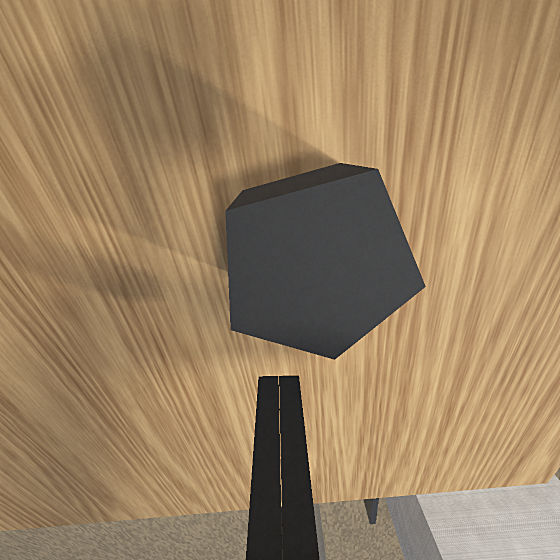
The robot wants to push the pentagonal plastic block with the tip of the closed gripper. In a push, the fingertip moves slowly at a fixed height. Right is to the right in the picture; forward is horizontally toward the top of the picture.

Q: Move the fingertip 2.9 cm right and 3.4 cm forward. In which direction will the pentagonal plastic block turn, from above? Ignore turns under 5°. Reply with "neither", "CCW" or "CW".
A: CCW

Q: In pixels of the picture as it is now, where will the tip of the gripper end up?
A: [355, 320]

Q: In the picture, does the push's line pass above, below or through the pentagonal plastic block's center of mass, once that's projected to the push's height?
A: Below it
